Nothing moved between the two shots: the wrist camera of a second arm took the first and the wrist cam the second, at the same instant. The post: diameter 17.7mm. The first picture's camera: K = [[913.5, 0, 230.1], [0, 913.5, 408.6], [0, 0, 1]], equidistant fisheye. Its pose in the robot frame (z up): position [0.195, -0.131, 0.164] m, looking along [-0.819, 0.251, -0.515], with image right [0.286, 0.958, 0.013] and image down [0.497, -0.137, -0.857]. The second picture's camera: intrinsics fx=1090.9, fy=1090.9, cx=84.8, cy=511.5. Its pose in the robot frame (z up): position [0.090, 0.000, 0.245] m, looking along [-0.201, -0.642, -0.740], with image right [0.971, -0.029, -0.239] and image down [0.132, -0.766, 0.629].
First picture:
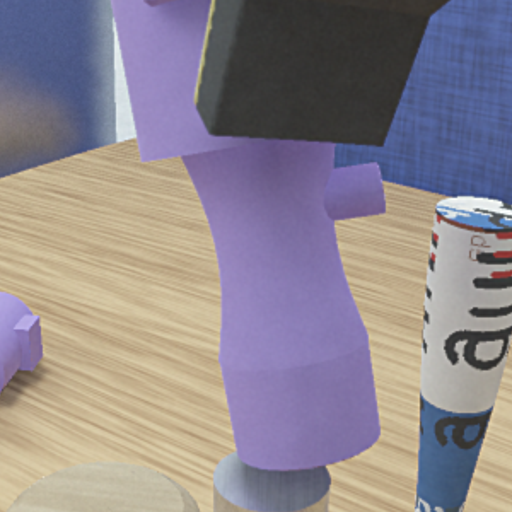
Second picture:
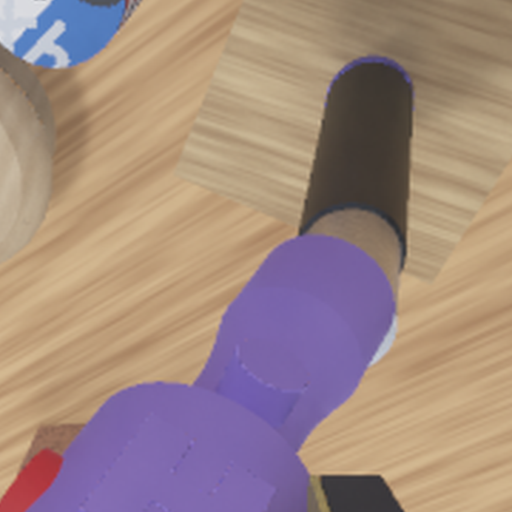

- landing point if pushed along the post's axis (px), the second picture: (327, 287)
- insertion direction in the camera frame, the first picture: [-0.01, 0.86, 0.52]
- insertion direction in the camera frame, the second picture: [0.24, -0.63, 0.74]
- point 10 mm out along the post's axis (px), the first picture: (274, 420)
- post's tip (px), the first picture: (272, 477)

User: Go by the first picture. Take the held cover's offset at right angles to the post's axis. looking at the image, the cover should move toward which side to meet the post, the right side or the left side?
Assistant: the left side

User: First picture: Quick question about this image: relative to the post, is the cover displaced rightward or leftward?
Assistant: It's displaced rightward.
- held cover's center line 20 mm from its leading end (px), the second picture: (276, 371)
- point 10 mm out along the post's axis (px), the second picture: (335, 358)
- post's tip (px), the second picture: (340, 326)

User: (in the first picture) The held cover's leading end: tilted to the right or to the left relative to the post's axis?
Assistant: right
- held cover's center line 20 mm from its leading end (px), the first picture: (288, 315)
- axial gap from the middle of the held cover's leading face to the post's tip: 0.3 cm
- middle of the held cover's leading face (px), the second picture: (325, 297)
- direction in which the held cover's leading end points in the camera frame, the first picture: [0.18, 0.94, 0.30]
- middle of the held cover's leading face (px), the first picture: (308, 442)
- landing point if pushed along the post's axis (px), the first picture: (307, 460)

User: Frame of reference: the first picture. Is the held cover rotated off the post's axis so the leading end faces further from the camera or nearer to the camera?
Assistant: nearer

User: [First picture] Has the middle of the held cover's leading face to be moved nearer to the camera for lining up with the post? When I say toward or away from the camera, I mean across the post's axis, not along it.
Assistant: yes

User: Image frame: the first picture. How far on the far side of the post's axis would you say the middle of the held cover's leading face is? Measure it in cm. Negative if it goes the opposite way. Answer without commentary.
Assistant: 0.5

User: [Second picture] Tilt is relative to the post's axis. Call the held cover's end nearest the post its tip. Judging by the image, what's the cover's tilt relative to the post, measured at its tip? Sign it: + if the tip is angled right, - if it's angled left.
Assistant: 15.6°
